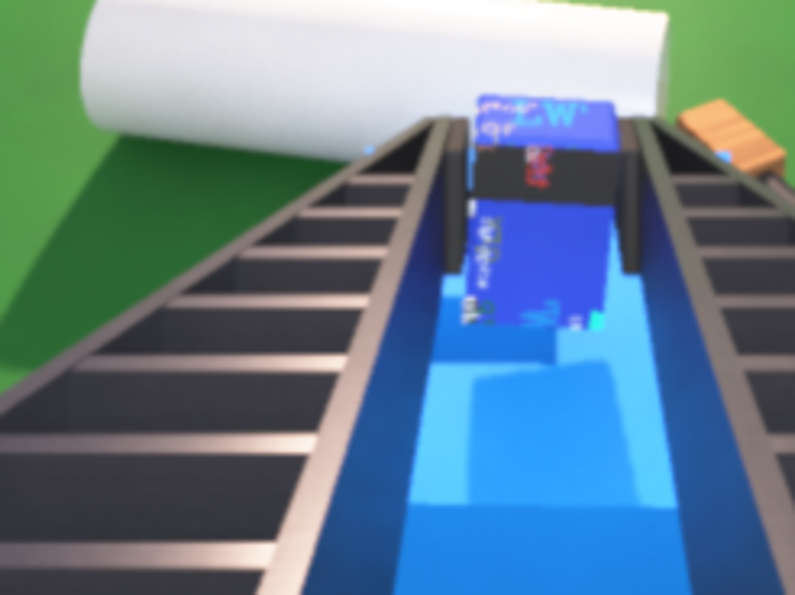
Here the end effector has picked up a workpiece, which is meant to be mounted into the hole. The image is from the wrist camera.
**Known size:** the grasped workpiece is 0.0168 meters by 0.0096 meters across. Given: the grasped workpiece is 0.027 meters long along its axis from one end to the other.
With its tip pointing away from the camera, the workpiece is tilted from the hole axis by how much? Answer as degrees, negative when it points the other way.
-5
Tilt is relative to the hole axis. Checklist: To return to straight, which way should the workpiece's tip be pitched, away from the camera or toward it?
The tip should be pitched 5° away from the camera.
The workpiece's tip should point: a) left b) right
b
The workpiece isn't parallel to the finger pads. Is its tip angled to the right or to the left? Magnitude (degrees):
left, 4 degrees
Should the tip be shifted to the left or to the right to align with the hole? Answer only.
left
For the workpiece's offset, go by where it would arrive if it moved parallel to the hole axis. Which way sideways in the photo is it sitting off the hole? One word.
right
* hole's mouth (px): (488, 329)
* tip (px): (532, 302)
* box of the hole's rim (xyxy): [413, 295, 558, 364]
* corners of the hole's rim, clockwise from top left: (422, 295), (558, 297), (557, 364), (413, 362)
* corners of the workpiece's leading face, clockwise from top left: (473, 277), (592, 283), (594, 329), (469, 323)
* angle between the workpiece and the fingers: 72 degrees
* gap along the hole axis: 4.2 mm
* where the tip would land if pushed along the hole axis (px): (532, 327)
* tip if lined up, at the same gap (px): (487, 304)
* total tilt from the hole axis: 7 degrees
